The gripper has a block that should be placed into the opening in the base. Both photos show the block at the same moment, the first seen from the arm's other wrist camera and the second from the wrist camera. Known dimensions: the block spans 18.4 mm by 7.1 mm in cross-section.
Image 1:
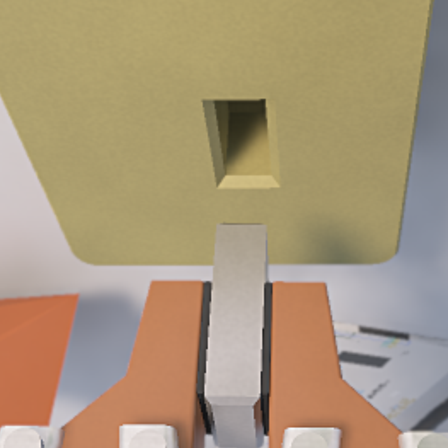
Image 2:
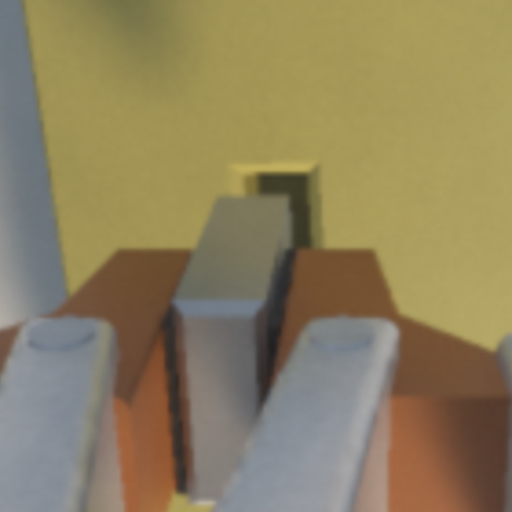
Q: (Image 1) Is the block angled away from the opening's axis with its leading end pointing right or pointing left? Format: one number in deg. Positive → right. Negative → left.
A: 0

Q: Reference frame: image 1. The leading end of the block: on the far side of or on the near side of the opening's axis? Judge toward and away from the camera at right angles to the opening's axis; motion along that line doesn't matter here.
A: far side

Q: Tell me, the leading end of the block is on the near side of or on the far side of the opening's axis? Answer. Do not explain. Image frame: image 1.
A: far side
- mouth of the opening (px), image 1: (243, 146)
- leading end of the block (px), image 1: (244, 253)
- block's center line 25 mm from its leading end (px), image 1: (236, 409)
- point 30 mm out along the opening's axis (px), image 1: (235, 317)
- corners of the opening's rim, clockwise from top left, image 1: (212, 106), (265, 105), (271, 182), (224, 183)
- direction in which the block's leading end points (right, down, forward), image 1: [0.03, -0.86, 0.50]
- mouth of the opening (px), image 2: (279, 252)
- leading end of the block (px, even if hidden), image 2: (258, 277)
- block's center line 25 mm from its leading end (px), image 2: (228, 395)
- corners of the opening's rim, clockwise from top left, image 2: (241, 176), (307, 174), (315, 323), (253, 325)
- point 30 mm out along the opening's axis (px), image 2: (252, 367)
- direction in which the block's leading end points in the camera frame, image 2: [-0.01, -0.37, 0.93]
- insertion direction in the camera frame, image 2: [0.00, -0.37, 0.93]
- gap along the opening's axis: 17 mm
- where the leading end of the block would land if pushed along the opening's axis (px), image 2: (273, 221)
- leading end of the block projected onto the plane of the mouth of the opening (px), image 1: (248, 161)
